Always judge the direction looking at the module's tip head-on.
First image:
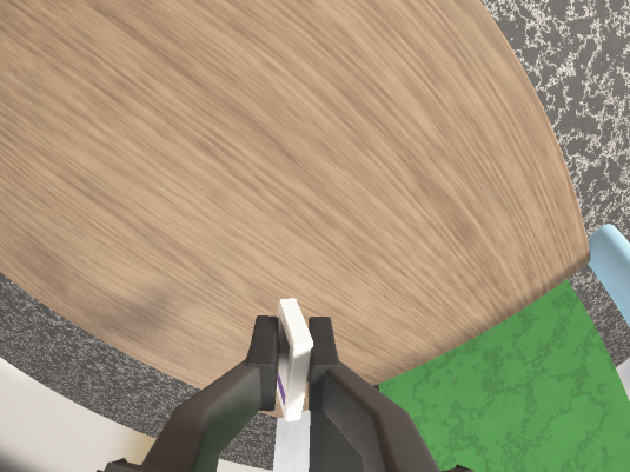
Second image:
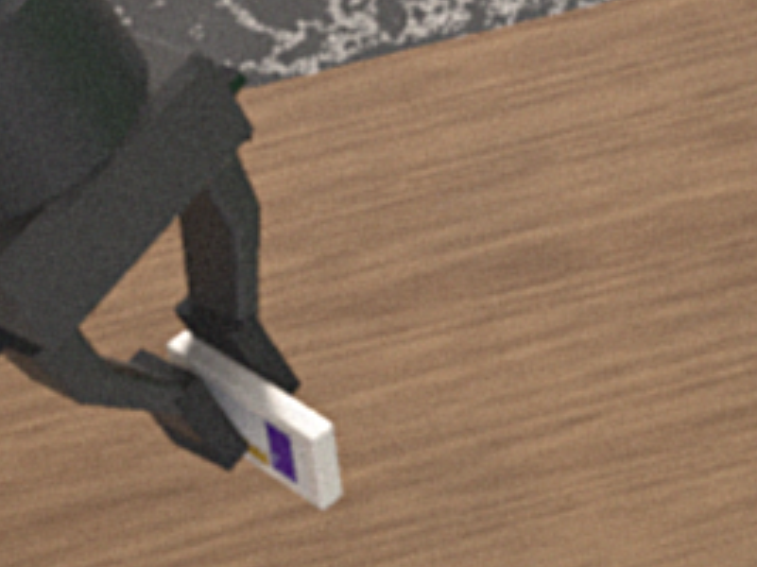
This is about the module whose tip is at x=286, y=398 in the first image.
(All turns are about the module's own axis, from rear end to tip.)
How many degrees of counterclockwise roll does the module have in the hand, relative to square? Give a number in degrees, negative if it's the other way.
-14.8
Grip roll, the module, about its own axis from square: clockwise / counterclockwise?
Clockwise
